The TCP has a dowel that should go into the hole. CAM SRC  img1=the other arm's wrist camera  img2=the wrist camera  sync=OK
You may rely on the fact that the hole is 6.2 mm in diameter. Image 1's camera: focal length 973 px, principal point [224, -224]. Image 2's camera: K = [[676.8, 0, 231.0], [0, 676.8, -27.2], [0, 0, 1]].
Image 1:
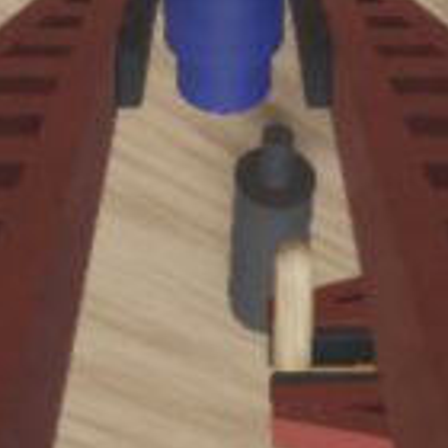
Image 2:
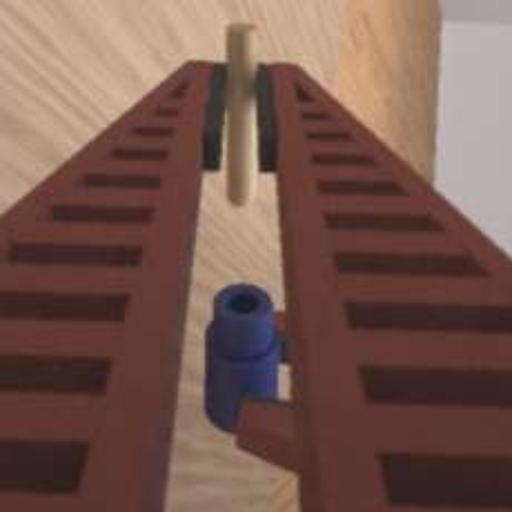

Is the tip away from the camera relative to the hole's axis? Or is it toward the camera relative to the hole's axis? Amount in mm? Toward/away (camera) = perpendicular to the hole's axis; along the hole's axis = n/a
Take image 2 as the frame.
Toward, 10 mm
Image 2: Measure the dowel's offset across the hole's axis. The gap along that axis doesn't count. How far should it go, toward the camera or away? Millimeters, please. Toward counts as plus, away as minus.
-10 mm
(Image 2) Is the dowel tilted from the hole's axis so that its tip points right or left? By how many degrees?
Right, 1°
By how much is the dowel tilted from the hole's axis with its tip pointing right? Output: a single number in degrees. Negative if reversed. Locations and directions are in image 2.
1
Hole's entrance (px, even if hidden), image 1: [223, 85]
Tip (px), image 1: [294, 246]
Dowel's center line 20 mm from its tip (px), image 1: [292, 355]
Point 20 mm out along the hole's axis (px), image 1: [223, 212]
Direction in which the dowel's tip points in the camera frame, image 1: [0.00, -0.94, -0.33]
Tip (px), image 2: [240, 204]
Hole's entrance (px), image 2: [243, 301]
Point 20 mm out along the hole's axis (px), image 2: [245, 209]
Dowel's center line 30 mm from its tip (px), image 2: [241, 42]
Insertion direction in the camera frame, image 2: [-0.02, 0.98, 0.20]
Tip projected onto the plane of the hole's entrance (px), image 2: [237, 336]
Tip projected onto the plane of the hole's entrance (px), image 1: [299, 80]
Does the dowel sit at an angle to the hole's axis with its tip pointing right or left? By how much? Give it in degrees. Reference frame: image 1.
0°
